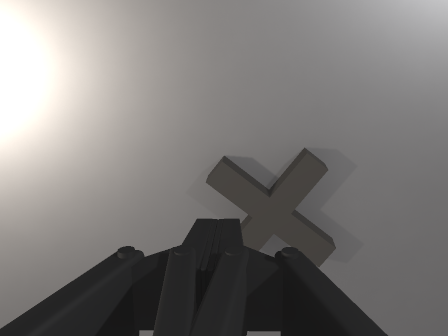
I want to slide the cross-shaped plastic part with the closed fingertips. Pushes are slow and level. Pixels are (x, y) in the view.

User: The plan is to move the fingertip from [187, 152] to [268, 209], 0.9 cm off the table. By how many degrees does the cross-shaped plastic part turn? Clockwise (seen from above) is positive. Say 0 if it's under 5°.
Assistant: 0
